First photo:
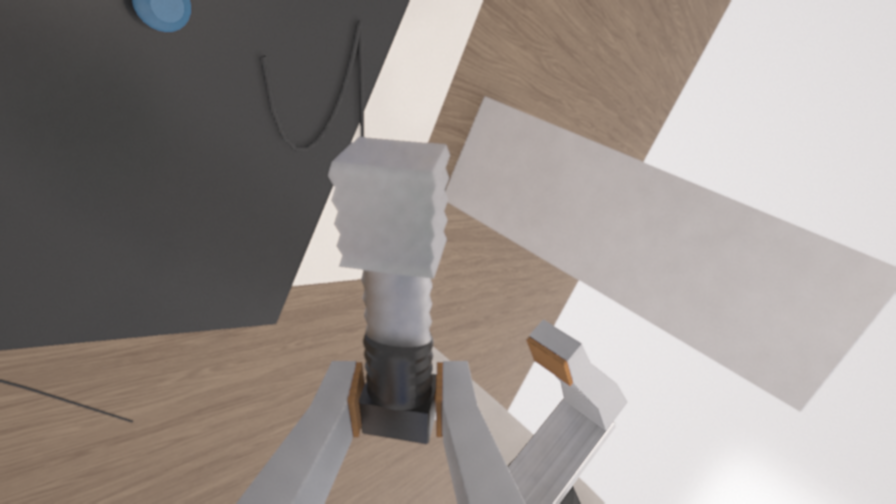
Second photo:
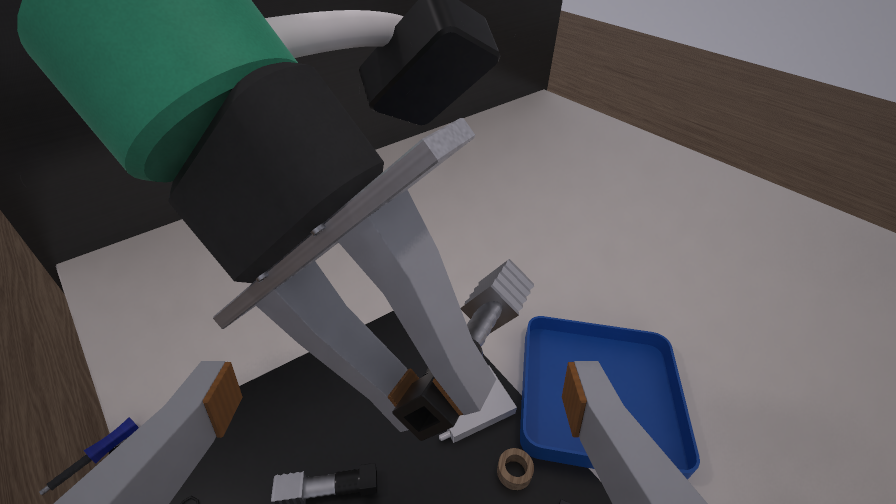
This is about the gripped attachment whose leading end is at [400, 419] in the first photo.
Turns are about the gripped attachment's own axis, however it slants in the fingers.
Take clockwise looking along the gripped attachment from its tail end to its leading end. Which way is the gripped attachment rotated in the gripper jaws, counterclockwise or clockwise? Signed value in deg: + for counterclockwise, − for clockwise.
-9
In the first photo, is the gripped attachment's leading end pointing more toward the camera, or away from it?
Away
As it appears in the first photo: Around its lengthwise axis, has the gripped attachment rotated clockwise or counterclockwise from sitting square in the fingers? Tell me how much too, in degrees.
9° clockwise
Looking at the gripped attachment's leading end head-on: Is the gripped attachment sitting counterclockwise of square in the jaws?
Yes
